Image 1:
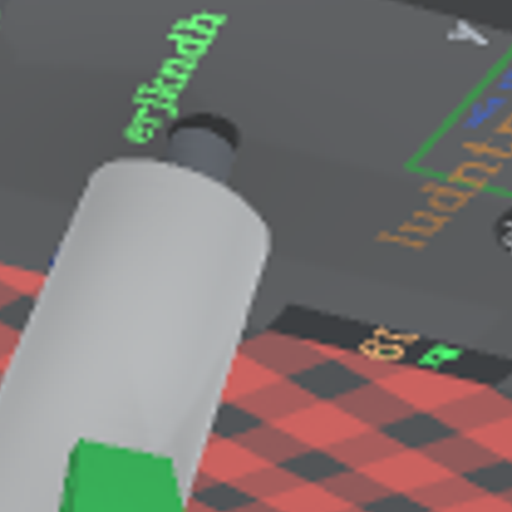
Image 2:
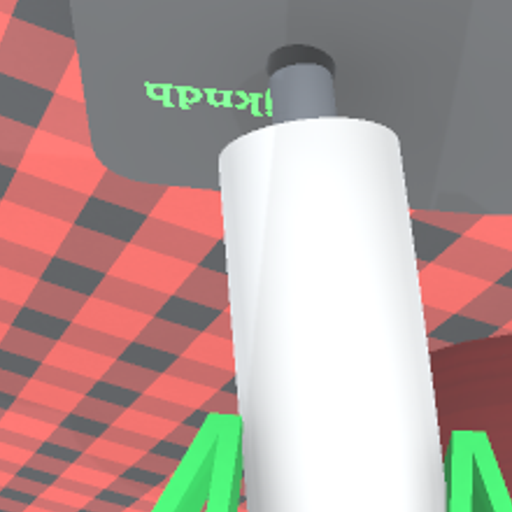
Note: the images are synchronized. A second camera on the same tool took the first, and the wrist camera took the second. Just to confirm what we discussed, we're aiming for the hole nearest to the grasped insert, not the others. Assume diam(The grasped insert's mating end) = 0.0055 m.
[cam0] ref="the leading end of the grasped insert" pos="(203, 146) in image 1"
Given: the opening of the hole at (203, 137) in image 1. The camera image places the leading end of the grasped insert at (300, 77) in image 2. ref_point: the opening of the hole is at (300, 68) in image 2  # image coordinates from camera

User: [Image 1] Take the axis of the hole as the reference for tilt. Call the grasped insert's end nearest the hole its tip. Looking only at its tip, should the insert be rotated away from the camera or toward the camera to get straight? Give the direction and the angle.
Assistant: Away from the camera, 5°
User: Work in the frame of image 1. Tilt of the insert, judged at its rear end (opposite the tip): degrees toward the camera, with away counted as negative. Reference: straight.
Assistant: -5°
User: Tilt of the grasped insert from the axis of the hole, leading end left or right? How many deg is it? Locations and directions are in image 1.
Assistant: 18° right
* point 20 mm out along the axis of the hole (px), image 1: (207, 346)
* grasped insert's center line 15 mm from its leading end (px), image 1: (145, 298)
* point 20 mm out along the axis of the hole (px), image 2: (278, 264)
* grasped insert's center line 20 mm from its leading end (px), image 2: (325, 300)
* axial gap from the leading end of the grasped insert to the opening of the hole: 1 mm
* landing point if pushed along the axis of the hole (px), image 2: (300, 68)
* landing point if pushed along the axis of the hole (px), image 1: (203, 137)
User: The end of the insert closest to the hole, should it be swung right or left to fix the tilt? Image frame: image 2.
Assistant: It should be swung right.
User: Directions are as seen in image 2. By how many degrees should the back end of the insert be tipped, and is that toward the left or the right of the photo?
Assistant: 12°, toward the left.
